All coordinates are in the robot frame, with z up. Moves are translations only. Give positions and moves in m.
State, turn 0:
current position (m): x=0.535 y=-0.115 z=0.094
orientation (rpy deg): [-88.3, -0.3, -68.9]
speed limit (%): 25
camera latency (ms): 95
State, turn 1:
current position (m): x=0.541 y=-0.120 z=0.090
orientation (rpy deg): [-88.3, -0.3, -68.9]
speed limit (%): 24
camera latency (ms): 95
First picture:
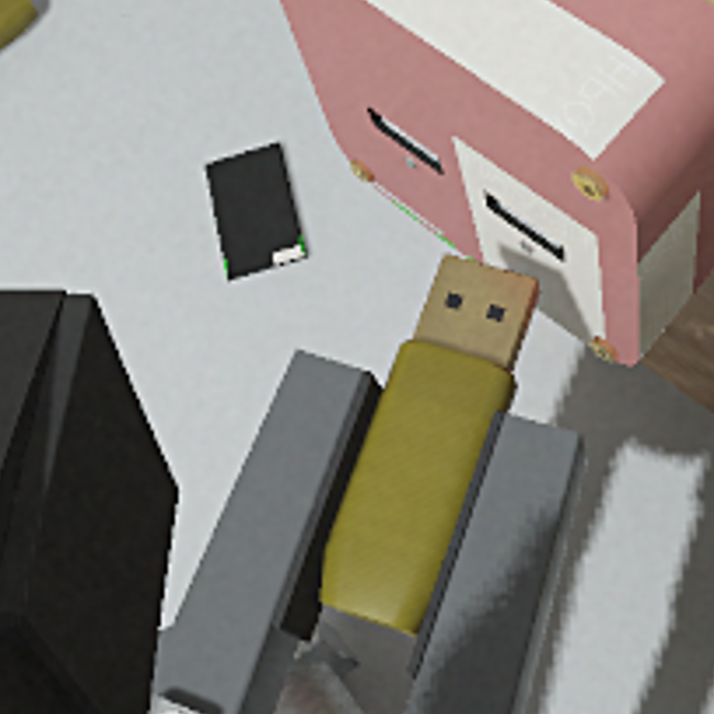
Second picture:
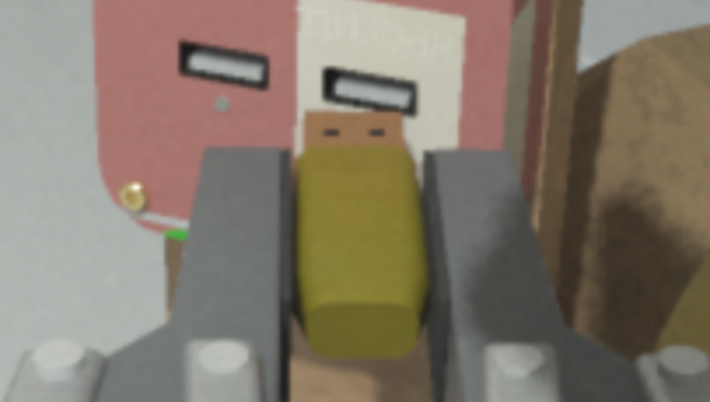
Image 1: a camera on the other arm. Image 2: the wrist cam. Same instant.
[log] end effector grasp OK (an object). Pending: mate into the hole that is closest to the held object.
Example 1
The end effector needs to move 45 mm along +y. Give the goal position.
x=0.541 y=-0.075 z=0.090
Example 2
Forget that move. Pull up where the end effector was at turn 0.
x=0.535 y=-0.115 z=0.094
